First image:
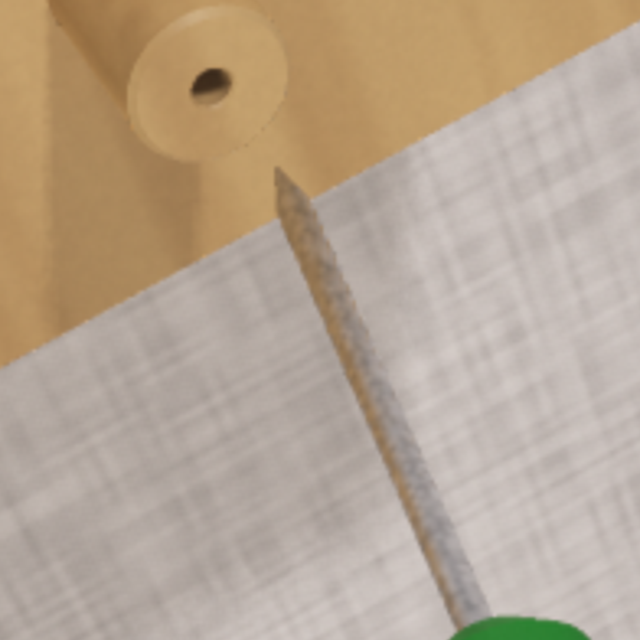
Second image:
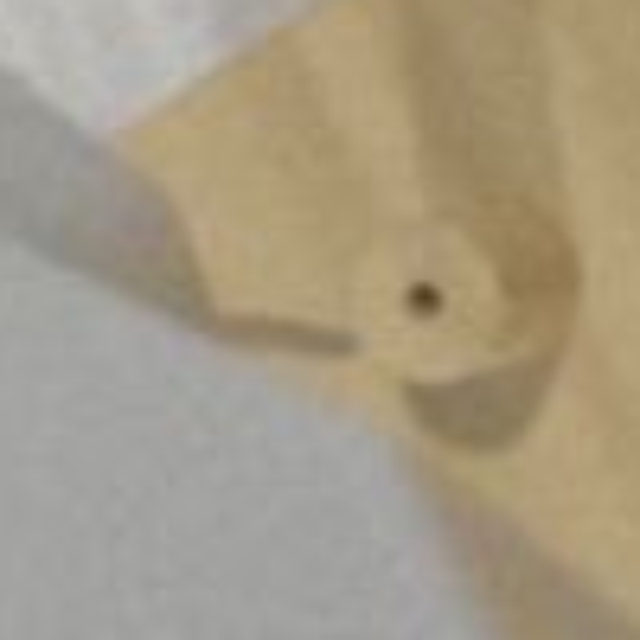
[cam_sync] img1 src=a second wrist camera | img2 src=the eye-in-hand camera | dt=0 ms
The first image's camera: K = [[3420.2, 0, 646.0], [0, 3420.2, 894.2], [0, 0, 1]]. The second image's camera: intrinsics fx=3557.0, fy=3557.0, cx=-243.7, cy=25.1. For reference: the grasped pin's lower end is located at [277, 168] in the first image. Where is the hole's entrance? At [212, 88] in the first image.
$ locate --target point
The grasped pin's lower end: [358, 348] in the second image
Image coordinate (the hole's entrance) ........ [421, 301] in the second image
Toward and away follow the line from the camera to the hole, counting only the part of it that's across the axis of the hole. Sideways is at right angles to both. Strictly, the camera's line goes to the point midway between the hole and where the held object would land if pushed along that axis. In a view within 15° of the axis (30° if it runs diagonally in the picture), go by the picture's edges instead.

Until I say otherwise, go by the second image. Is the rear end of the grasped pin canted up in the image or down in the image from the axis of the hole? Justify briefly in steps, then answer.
Tip at [358, 348]
10 mm back along its center line: [285, 338]
If it were straight, that would be at [271, 371]
The difference has a component of 29.0 px up in the image
At about 19.7 px/mm, that's 29.0 / 19.7 = 1.5 mm
Its rear end leans asin(1.5 / 10) = 9° that way, so its tip points down in the image
Answer: up
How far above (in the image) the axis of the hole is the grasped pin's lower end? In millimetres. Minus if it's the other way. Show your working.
Tip at [358, 348], hole at [421, 301]
Gap along the axis ≈ 9.9 mm
Pushed straight in, it lands at [438, 327]
Its miss has a component of 29.3 px down in the image
Scale that way ≈ 18.06 px/mm
Offset = 29.3 / 18.06 = 1.6 mm
Answer: -1.6
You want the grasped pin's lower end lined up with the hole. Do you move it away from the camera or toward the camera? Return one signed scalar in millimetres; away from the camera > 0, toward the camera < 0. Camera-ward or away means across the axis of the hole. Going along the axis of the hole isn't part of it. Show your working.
The second image: tip at [358, 348], hole at [421, 301]
The first image: tip at [277, 168], hole at [212, 88]
Let g be the gap along the axis, d the offset away from the second image's camera, and s the offset downward in the second image
s ≈ 1.6 mm
In the second image it looks 3.9 mm out along the axis: 0.44 g + 0.9 d - 0.01 s = 3.9
In the first image it looks 4.9 mm out along the axis: 0.63 g + 0.33 d - 0.7 s = 4.9
Solving: g = 9.8 mm, d = -0.4 mm
Answer: 0.4
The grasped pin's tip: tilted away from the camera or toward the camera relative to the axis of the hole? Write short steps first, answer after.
Tip at [358, 348]
10 mm back along its center line: [285, 338]
If it were straight, that would be at [271, 371]
The difference has a component of 20.2 px toward the camera
At about 17.3 px/mm, that's 20.2 / 17.3 = 1.2 mm
Its rear end leans asin(1.2 / 10) = 7° that way, so its tip points away from the camera
Answer: away
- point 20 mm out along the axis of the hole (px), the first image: [373, 305]
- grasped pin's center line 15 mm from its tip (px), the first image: [370, 384]
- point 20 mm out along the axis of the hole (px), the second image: [253, 343]
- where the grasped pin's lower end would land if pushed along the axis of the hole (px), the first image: [200, 65]
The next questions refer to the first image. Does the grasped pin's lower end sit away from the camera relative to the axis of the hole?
no
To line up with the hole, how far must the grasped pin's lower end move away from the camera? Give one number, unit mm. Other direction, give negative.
1.7
